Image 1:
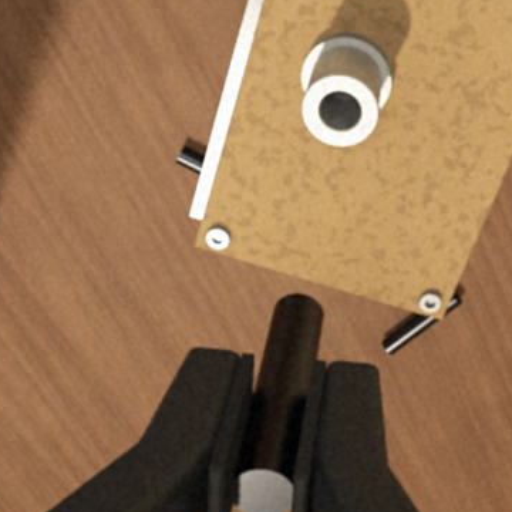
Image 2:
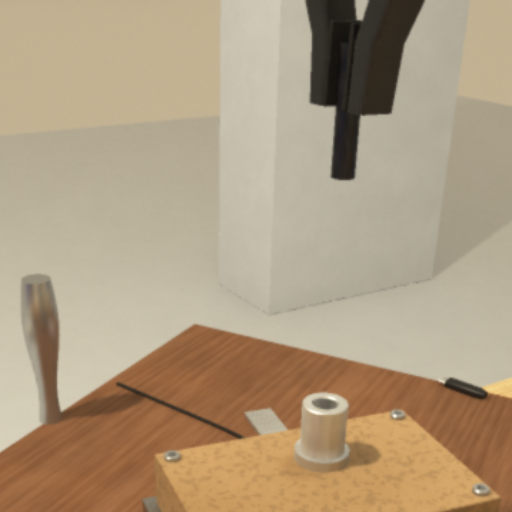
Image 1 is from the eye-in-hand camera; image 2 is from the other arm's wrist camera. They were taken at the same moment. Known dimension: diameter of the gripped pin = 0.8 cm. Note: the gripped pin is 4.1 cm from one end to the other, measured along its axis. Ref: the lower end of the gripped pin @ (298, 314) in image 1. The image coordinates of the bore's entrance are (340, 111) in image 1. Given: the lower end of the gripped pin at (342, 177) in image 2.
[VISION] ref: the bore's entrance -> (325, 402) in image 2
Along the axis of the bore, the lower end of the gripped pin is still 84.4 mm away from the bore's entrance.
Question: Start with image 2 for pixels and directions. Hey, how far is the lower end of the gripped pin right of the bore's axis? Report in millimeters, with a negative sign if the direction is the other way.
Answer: -0.2
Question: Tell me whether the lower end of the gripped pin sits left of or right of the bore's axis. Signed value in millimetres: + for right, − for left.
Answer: -0.2
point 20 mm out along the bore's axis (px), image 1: (332, 147)
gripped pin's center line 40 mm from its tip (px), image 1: (263, 490)
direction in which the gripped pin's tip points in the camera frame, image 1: [-0.03, -0.51, 0.86]
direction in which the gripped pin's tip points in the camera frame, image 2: [-0.02, 0.86, 0.50]
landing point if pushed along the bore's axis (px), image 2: (325, 403)
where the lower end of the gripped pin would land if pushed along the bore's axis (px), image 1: (340, 112)
